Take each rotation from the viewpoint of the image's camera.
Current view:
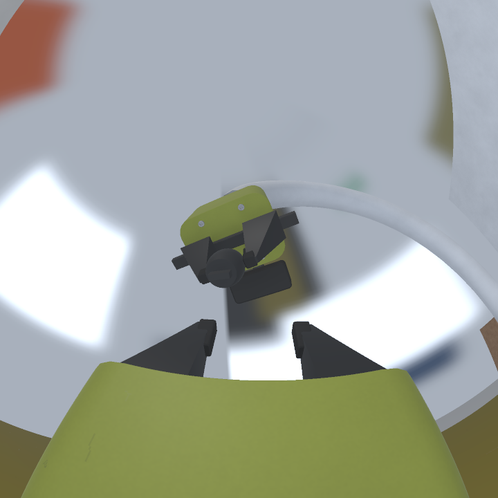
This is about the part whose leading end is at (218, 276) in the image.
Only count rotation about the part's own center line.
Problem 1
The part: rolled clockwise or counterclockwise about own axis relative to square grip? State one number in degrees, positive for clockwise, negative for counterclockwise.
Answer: 12

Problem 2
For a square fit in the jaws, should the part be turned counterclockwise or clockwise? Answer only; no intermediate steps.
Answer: counterclockwise
